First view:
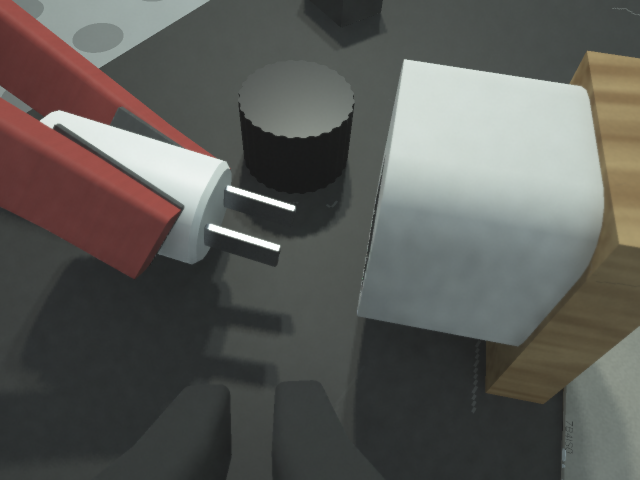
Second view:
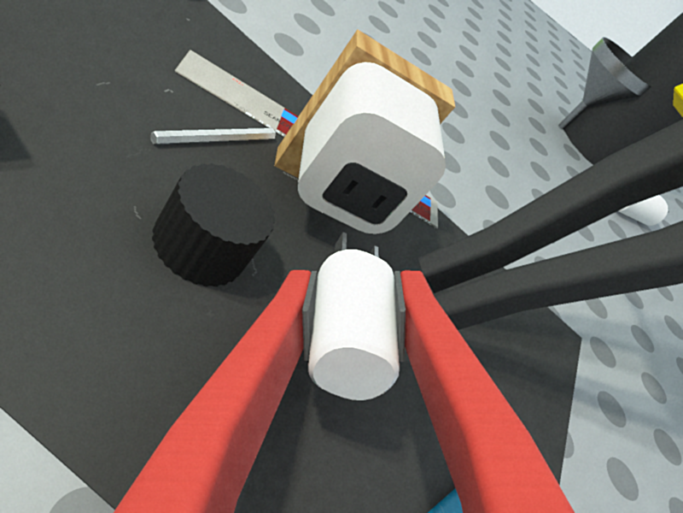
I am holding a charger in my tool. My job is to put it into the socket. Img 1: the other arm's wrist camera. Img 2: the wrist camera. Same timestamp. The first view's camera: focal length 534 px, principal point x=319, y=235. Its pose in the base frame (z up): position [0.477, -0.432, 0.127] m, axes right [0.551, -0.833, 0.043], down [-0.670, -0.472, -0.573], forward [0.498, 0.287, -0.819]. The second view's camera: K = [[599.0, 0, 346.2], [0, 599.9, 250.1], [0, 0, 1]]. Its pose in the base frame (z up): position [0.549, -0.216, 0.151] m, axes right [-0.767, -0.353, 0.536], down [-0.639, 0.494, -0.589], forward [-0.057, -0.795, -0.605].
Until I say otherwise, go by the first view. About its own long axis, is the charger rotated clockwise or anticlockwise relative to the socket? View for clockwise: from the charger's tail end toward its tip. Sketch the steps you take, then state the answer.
Across its tip, its midline runs from x=278, y=259 to x=294, y=215
Matched to the socket, that would run from x=277, y=261 to x=295, y=213
So it's rolled about 5° anticlockwise
Answer: Anticlockwise
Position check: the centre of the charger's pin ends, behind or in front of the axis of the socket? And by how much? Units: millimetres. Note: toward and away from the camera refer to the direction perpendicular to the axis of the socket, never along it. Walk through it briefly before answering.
The first view: tip at x=286, y=236, socket at x=372, y=225
The second view: tip at x=356, y=245, socket at x=364, y=195
Let g be the gap along the axis, d the offset away from the first view's camera, and s the offset downward in the first view
s ≈ 5.9 mm
In the first view it looks 19.3 mm out along the axis: 1.0 g + 0.02 d = 19.3
In the second view it looks -2.7 mm across the axis (right is positive): -0.93 d + 0.36 s = -2.7
Solving: g = 19.2 mm, d = 5.2 mm
Answer: Behind, 5.2 mm
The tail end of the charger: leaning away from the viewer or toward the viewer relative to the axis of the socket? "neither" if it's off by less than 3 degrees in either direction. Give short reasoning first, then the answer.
If it were straight, the charger would be seen about 98° from end-on
It's seen about 94° from end-on
Its tail end leans 98 - 94 = 4° toward the viewer, so its tip points away from the viewer
Answer: Toward
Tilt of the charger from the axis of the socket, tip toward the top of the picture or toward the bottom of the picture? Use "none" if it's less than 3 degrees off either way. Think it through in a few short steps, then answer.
Tip at x=286, y=236
20 mm back along its center line: x=205, y=211
If it were straight, that would be at x=204, y=221
The difference has a component of 10.5 px toward the top of the picture
At about 4.23 px/mm, that's 10.5 / 4.23 = 2.5 mm
Its tail end leans asin(2.5 / 20) = 7° that way, so its tip points toward the bottom of the picture
Answer: Down
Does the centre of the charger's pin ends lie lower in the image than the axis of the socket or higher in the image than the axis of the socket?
Lower
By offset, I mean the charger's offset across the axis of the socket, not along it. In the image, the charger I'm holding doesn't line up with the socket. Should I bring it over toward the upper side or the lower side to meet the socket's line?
upper
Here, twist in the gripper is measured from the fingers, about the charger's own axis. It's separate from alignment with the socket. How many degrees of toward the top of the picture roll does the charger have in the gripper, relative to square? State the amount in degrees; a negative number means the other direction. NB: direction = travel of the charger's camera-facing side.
-28
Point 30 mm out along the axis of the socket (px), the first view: x=241, y=202
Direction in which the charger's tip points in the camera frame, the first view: [0.95, 0.30, -0.02]
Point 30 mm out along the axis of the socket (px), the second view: x=364, y=251
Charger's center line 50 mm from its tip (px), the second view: x=354, y=346
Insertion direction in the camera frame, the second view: [0.03, -0.70, 0.71]
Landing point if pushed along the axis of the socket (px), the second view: x=357, y=210
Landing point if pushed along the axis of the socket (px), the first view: x=367, y=251
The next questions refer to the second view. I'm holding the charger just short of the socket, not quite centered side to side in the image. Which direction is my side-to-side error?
Leftward.
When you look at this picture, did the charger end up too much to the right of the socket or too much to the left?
left
